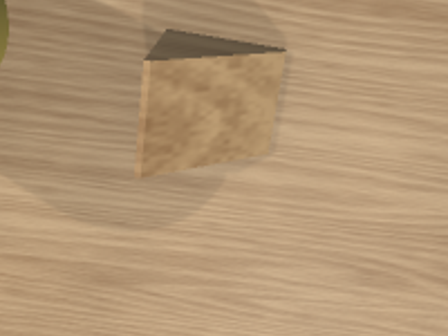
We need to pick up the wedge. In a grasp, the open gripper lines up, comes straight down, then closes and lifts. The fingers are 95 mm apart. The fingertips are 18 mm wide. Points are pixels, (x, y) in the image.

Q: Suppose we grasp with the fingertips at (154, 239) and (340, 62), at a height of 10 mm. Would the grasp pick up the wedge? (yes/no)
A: no
